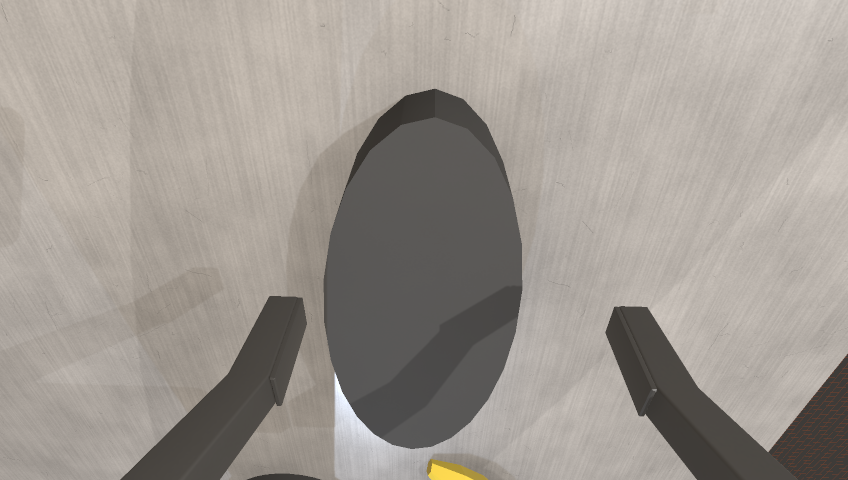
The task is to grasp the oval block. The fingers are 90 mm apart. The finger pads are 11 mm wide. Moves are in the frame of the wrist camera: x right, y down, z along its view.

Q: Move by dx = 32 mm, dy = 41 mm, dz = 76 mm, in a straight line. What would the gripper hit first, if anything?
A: The oval block
